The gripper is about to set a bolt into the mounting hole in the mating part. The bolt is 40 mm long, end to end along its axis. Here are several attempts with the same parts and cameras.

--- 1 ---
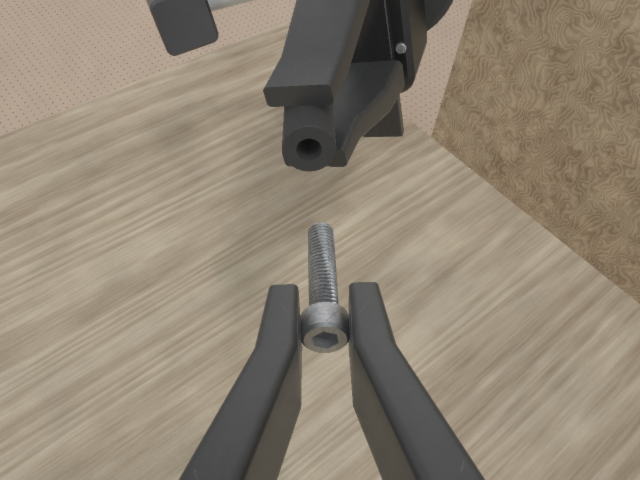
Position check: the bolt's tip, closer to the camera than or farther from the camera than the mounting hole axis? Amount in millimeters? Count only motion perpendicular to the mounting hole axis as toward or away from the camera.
Farther, 12.0 mm

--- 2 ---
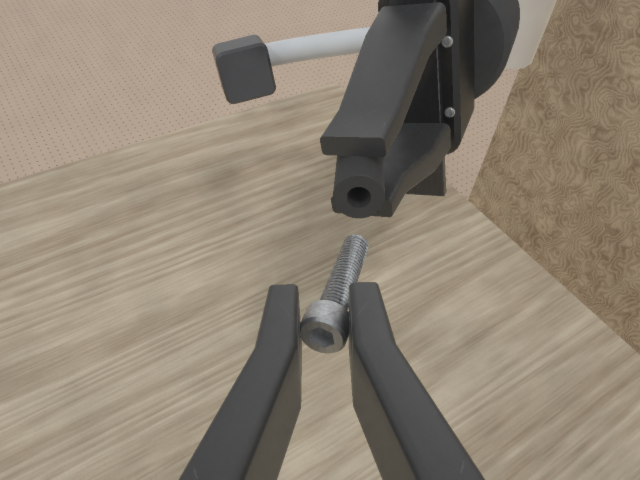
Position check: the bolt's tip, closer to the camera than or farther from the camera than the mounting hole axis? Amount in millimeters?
Farther, 2.0 mm

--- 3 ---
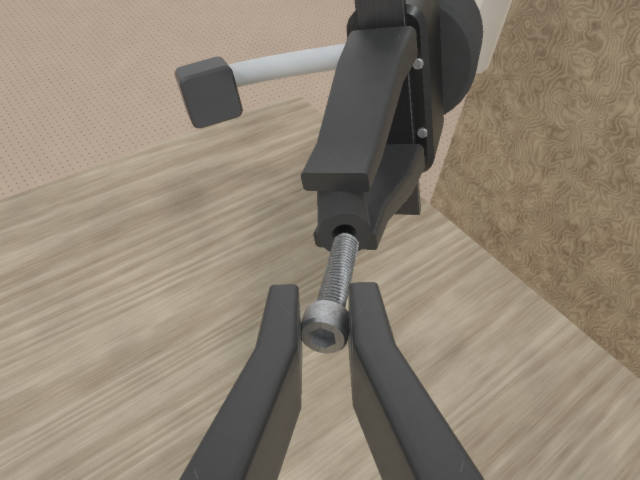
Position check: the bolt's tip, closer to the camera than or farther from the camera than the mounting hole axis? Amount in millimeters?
Closer, 5.7 mm

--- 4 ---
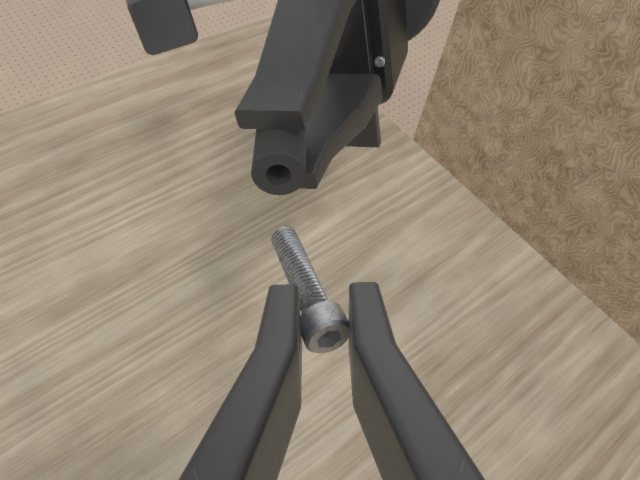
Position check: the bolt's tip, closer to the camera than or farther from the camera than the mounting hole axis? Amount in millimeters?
Farther, 4.6 mm

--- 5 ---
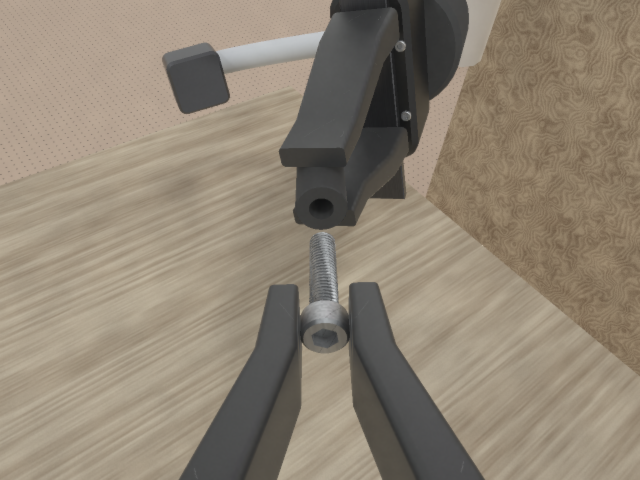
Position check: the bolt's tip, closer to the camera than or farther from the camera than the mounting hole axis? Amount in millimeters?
0.0 mm

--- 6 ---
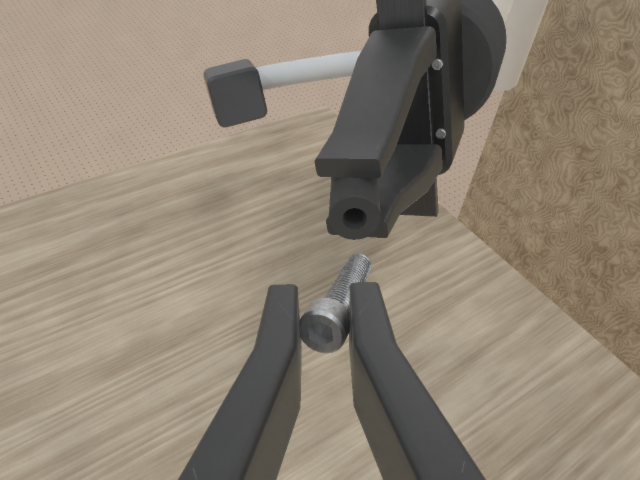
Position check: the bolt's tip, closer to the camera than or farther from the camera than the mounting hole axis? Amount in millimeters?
Farther, 4.0 mm

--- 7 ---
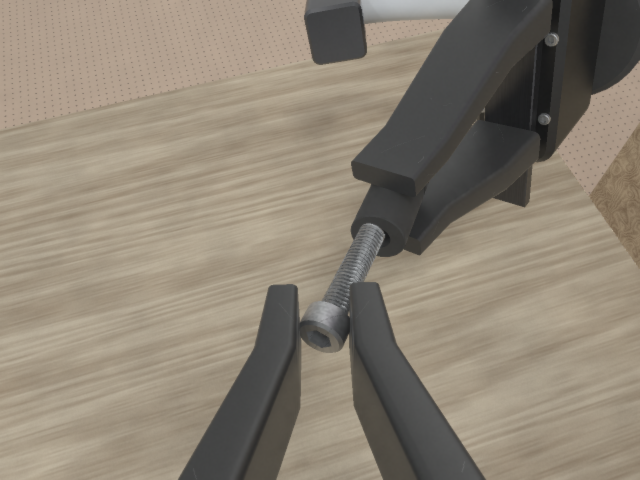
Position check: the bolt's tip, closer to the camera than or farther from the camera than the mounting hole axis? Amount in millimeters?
Closer, 5.4 mm

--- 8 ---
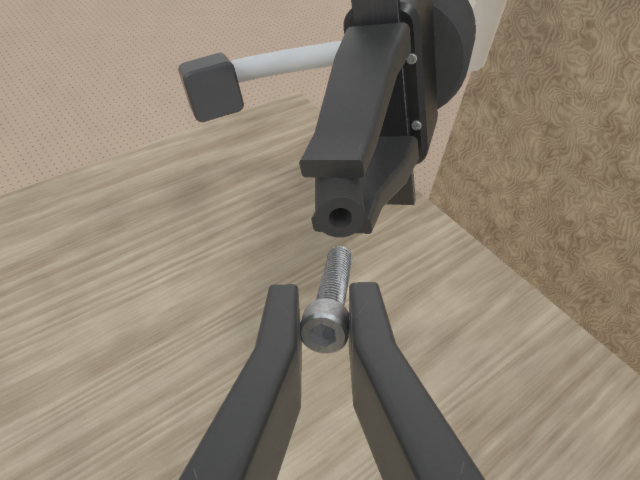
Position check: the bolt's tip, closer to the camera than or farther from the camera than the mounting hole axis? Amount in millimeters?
Closer, 2.8 mm
